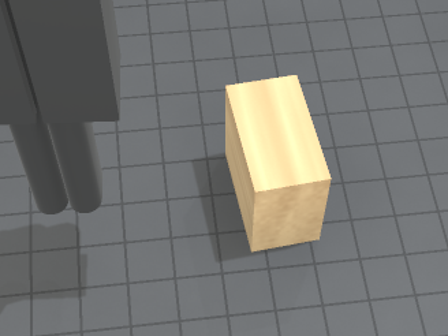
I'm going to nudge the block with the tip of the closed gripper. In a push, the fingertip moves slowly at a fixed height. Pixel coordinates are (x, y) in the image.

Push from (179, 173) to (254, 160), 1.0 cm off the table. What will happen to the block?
It slides, and turns clockwise by about 30° (seen from above).
